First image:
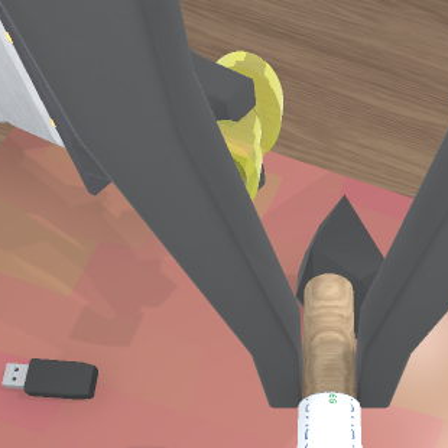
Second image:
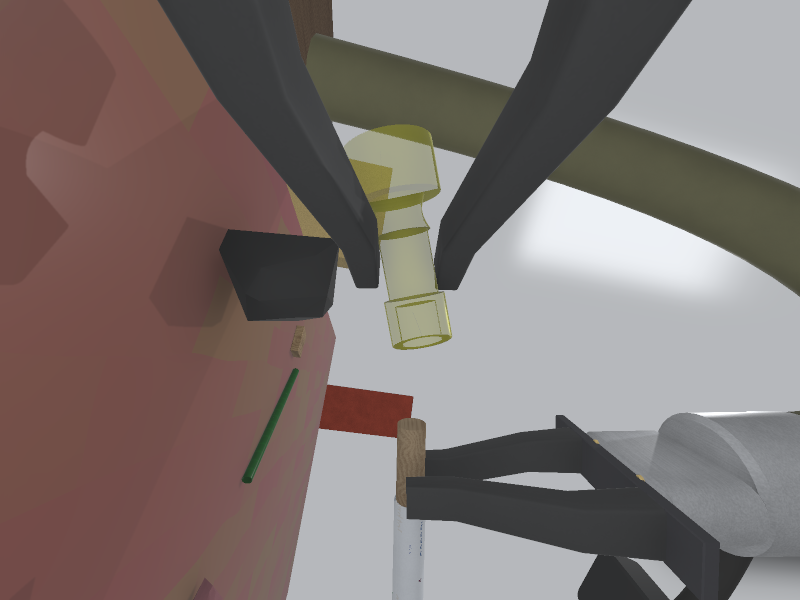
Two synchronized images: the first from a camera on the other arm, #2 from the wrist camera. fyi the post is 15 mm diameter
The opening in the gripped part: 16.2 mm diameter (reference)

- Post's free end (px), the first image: [328, 291]
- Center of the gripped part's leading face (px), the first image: [224, 179]
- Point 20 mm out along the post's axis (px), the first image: [328, 244]
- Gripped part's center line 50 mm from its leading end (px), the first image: [238, 123]
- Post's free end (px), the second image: [411, 423]
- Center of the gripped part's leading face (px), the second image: [422, 341]
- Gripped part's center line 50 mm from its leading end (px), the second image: [399, 216]
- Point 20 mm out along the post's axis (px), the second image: [412, 386]
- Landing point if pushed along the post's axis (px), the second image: [419, 463]
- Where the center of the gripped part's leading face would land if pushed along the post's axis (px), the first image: [209, 288]
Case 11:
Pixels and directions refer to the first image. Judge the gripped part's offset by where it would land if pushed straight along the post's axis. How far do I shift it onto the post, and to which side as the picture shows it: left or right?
36.7 mm to the right
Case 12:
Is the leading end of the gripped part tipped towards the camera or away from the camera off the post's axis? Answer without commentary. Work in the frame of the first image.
Towards
